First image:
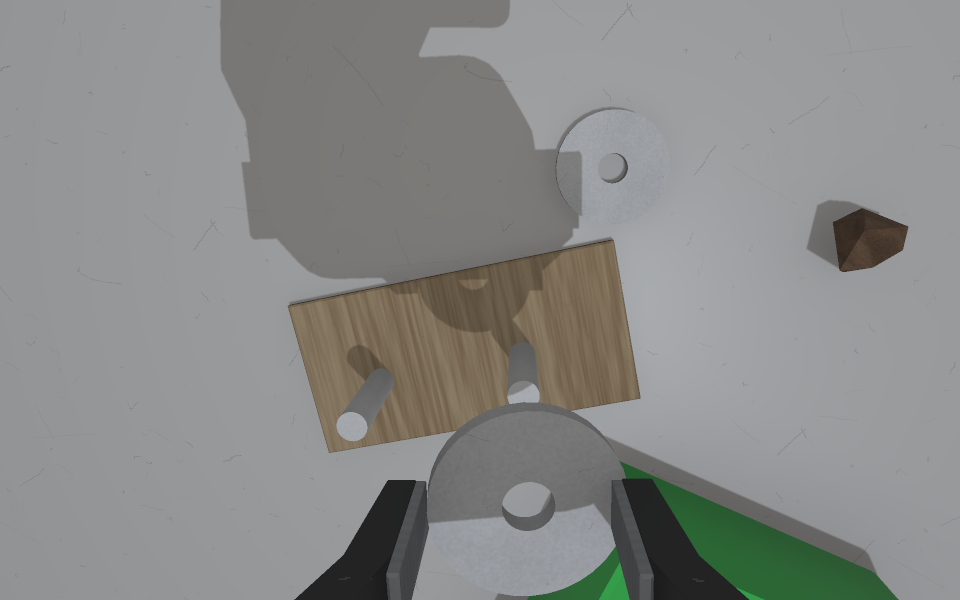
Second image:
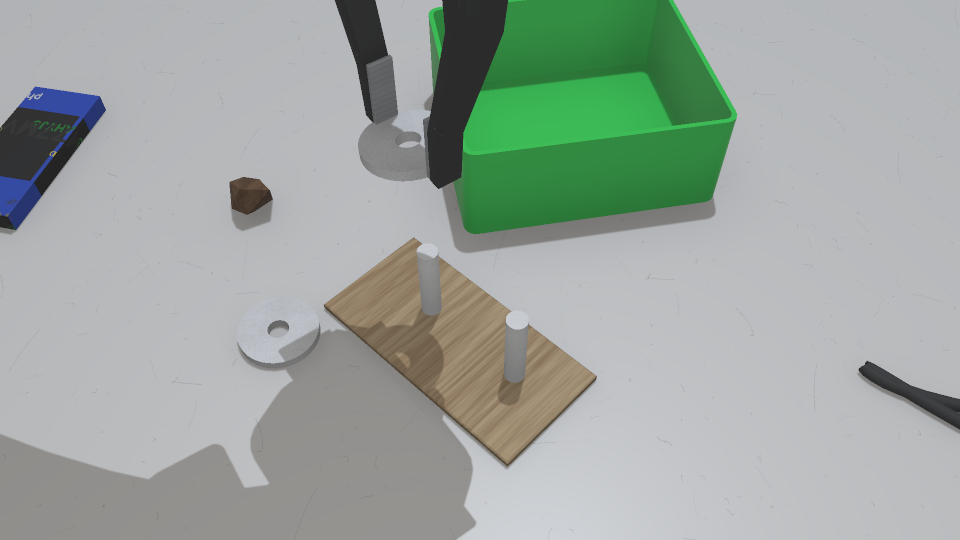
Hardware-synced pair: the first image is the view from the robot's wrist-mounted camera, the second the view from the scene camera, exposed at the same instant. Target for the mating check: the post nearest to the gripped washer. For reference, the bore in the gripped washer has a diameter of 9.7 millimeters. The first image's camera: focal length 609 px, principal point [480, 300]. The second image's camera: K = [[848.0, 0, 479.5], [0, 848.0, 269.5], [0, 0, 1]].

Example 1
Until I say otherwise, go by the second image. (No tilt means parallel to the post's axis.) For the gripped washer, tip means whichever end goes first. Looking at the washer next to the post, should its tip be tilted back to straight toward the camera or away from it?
Its tip should be tilted back away from the camera.
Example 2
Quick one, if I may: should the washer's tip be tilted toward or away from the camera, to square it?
Away
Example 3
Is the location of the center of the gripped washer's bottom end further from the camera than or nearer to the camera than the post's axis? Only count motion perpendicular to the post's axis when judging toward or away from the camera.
nearer
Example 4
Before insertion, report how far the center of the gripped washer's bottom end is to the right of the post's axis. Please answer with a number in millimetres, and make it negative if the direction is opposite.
-3.5
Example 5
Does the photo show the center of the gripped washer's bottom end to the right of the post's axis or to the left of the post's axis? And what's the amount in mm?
left, 3.5 mm
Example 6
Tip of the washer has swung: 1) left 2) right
2
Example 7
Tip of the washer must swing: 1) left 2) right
1
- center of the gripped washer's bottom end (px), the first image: [525, 493]
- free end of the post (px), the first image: [523, 396]
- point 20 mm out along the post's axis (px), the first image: [524, 424]
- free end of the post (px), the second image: [427, 251]
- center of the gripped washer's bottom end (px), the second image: [409, 149]
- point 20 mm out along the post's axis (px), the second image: [424, 219]
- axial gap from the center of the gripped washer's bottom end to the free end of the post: 61.2 mm
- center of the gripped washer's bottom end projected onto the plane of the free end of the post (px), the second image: [419, 256]
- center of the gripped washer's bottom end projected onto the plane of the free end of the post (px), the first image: [522, 382]
